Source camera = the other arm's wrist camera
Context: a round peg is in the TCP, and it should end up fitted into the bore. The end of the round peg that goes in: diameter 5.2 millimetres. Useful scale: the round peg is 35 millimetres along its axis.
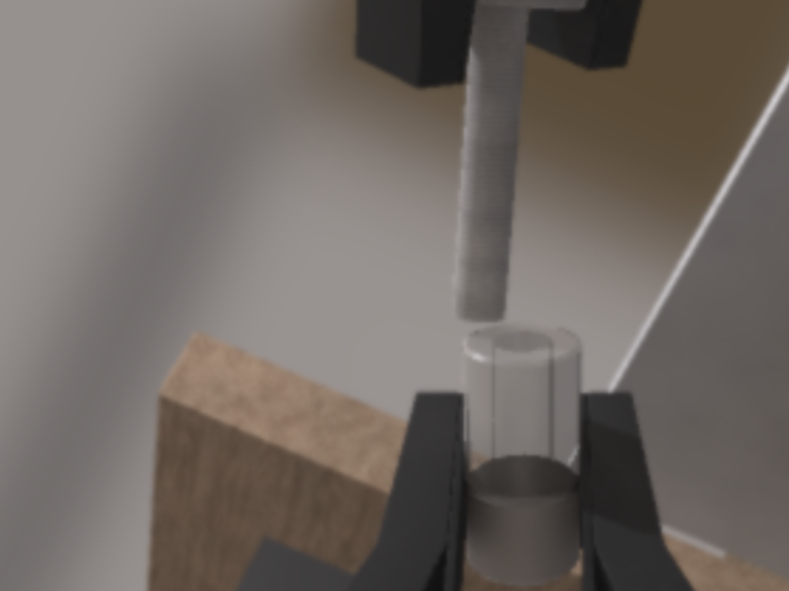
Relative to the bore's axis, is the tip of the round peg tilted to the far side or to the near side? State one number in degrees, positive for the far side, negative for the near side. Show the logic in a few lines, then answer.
If it were straight, the round peg would be seen about 71° from end-on
It's seen about 76° from end-on
Its back end leans 76 - 71 = 5° to the far side, so its tip points to the near side
So: -5

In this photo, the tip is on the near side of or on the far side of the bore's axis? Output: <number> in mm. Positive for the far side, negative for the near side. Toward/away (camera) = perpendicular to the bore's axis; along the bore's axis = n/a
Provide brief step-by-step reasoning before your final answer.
Tip at (478, 315), bore at (522, 341)
Gap along the axis ≈ 1.2 mm
Pushed straight in, it lands at (478, 327)
Its miss has a component of 14.5 px to the far side
Scale that way ≈ 3.47 px/mm
Offset = 14.5 / 3.47 = 4.2 mm
So: +4.2

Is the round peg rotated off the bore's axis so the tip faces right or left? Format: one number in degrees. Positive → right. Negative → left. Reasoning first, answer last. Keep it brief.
Tip at (478, 315)
20 mm back along its center line: (493, 110)
If it were straight, that would be at (474, 113)
The difference has a component of 18.4 px right
At about 10.66 px/mm, that's 18.4 / 10.66 = 1.7 mm
Its back end leans asin(1.7 / 20) = 5° that way, so its tip points left
So: -5

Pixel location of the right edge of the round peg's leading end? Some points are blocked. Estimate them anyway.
(504, 317)

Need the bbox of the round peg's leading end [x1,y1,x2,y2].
[452, 309, 504, 322]

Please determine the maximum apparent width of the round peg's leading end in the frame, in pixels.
53

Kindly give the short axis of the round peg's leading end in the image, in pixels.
13

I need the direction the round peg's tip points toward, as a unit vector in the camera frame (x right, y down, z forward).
[-0.08, 0.96, 0.28]

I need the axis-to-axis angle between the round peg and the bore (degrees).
7
